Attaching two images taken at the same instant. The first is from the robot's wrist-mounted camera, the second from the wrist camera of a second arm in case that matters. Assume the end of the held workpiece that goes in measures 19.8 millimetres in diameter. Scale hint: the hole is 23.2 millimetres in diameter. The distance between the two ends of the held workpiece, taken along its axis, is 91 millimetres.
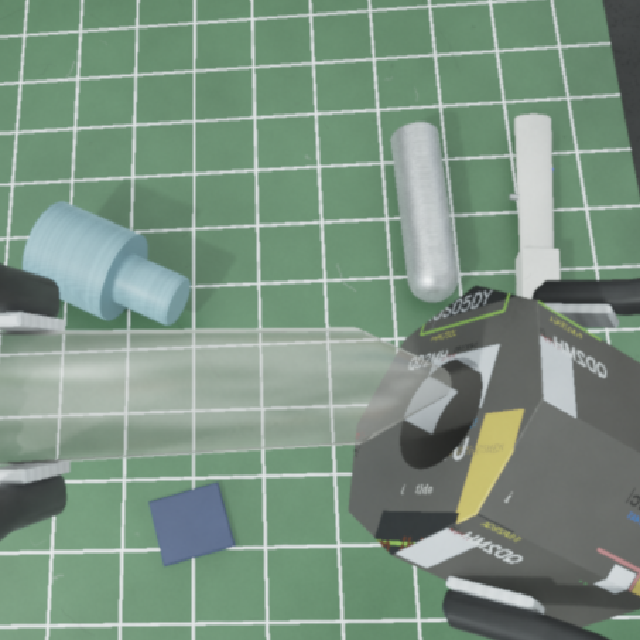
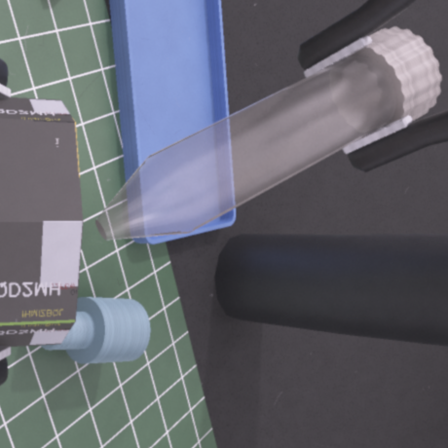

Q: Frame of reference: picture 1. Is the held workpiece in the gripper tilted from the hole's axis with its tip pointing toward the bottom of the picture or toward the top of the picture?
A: Up
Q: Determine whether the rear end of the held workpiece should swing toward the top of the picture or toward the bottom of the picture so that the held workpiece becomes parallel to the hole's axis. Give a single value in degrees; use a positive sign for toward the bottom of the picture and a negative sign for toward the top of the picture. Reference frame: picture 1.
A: -26
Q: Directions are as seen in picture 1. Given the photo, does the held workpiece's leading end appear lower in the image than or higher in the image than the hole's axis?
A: Higher
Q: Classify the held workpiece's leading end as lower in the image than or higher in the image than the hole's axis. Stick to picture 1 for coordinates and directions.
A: Higher
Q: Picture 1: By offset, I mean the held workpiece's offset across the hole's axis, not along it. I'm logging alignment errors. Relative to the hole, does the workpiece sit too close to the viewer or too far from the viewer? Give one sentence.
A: It sits too close to the viewer.
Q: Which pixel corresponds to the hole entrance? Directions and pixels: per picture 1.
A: [439, 412]
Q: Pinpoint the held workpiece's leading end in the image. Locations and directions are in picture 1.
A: [443, 382]
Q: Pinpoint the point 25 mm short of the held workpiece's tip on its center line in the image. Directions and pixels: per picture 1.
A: [316, 387]
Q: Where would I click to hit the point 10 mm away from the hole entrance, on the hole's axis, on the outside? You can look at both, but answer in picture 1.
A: [397, 390]
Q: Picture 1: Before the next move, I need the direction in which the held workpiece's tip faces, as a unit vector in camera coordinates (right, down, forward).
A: [0.94, -0.03, 0.34]
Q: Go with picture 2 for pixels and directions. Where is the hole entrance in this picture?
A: [62, 222]
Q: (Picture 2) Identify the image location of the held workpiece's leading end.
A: [101, 229]
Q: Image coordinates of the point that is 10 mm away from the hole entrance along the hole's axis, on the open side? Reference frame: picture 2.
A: [104, 222]
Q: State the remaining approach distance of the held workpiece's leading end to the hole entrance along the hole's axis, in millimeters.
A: 7.2 mm
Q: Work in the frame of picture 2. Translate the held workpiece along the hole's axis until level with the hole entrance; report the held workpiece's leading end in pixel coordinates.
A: [68, 230]
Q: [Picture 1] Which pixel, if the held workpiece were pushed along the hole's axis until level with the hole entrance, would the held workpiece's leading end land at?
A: [473, 399]
